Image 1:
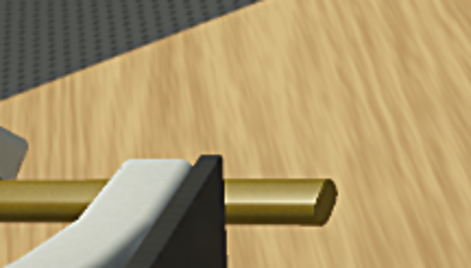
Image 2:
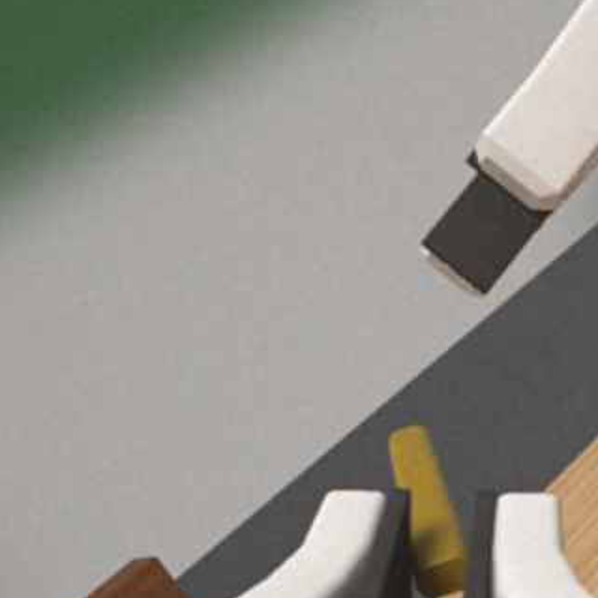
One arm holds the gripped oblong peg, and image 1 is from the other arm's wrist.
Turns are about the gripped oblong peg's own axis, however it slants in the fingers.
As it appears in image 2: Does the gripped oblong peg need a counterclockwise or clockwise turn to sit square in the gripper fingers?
Clockwise
